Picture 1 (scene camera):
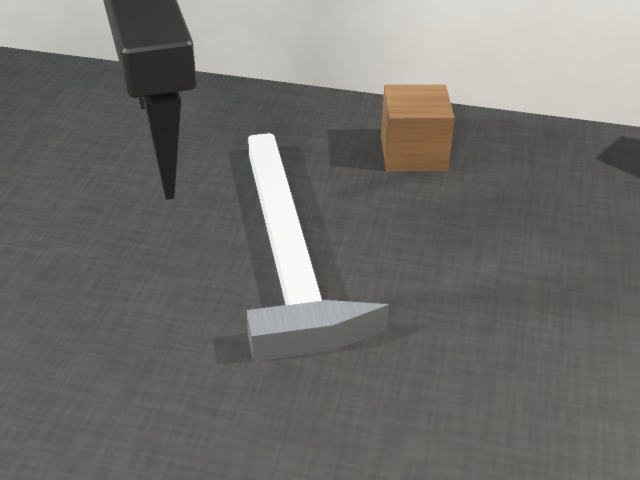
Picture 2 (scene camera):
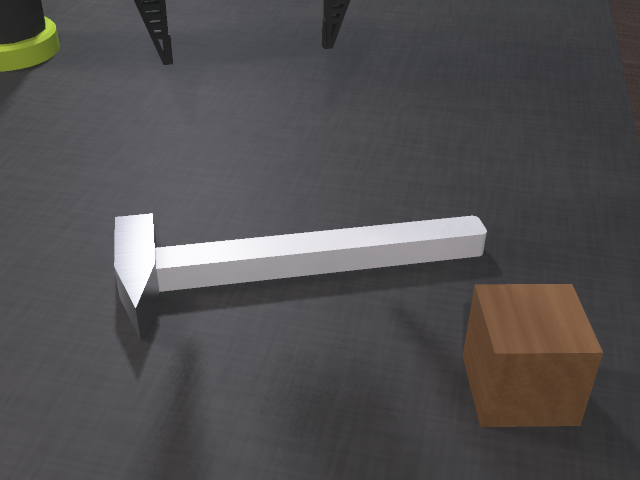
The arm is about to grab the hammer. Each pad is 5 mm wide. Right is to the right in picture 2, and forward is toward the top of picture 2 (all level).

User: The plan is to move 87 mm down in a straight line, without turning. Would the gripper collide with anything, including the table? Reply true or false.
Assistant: false
